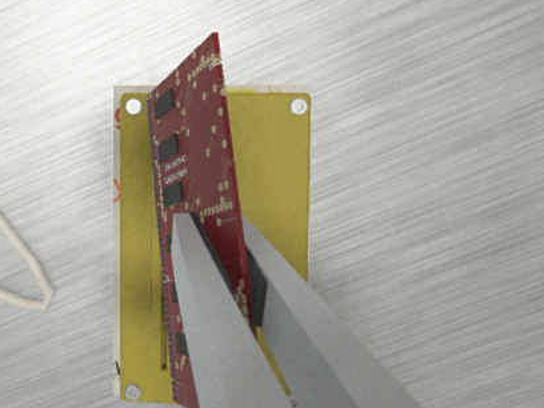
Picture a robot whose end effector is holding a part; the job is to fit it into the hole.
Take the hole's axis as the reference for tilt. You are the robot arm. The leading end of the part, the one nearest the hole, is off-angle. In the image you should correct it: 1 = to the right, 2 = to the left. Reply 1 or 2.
1
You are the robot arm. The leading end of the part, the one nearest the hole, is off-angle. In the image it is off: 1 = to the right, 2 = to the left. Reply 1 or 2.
2
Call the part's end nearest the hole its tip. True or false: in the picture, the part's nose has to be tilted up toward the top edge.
True
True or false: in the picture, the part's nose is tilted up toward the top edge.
False
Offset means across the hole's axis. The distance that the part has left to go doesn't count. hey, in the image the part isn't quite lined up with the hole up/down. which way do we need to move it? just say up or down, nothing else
down
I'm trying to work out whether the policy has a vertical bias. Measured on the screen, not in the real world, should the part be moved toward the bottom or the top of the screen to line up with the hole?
Bottom
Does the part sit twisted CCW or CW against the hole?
It sits twisted 1.9° CCW.
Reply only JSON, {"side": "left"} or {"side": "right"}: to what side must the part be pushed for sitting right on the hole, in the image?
{"side": "right"}
